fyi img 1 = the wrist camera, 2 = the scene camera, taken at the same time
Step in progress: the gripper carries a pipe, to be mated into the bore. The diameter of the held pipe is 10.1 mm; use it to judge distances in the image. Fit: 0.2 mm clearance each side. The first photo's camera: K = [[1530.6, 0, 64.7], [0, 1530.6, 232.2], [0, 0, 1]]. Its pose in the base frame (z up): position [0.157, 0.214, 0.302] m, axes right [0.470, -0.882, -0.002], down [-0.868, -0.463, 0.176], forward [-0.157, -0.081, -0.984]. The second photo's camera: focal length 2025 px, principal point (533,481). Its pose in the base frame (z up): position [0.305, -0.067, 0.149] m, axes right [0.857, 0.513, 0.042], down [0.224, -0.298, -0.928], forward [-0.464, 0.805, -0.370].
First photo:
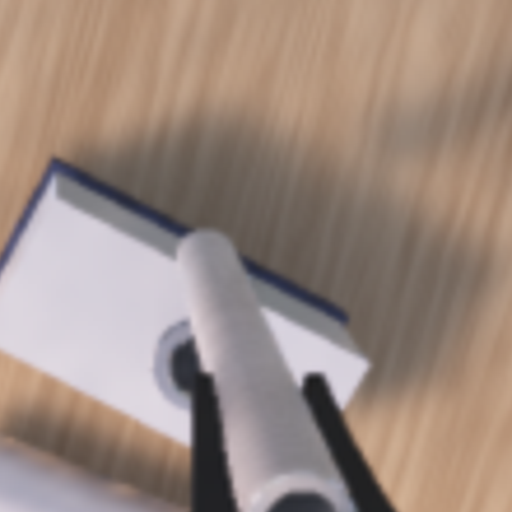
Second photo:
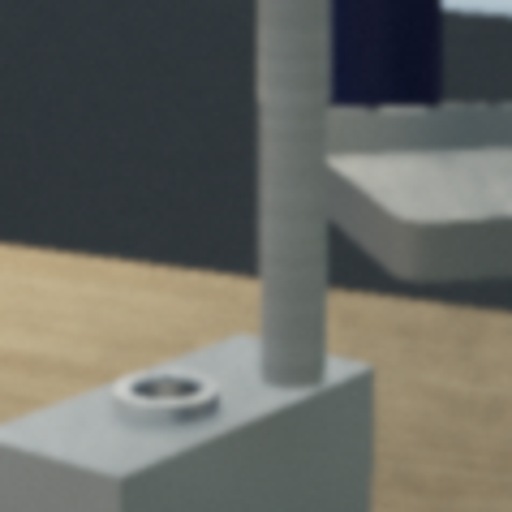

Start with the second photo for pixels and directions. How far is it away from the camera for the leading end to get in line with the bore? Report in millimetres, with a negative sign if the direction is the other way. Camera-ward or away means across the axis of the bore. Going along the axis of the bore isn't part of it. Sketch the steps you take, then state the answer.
The second photo: leading end at (293,379), bore at (166,387)
The first photo: leading end at (205,258), bore at (199,367)
Let g be the gap along the axis, d the offset away from the second photo's camera, and s the offset to the right in the second photo
s ≈ 19.4 mm
In the second photo it looks 1.0 mm out along the axis: 0.94 g + 0.33 d - 0.01 s = 1.0
In the first photo it looks 6.7 mm across the axis (right is positive): -0.99 d + 0.12 s = 6.7
Solving: g = 2.8 mm, d = -4.4 mm
So: 4.4
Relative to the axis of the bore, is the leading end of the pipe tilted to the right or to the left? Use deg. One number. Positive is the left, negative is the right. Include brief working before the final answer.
Leading end at (293,379)
50 mm back along its center line: (293,51)
If it were straight, that would be at (292,53)
The difference has a component of 1.5 px to the right
At about 6.92 px/mm, that's 1.5 / 6.92 = 0.2 mm
Its tail end leans asin(0.2 / 50) = 0° that way
So: 0
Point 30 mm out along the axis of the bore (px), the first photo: (215,418)
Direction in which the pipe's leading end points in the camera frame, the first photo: [0.02, -0.18, 0.98]
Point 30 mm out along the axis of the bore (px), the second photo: (161,198)
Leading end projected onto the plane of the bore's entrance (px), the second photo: (293,395)
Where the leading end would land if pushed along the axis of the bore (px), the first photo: (204,255)
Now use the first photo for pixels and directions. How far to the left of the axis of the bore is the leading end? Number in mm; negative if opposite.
-0.5
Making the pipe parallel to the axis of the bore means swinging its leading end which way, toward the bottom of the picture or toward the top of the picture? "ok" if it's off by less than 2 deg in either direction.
ok
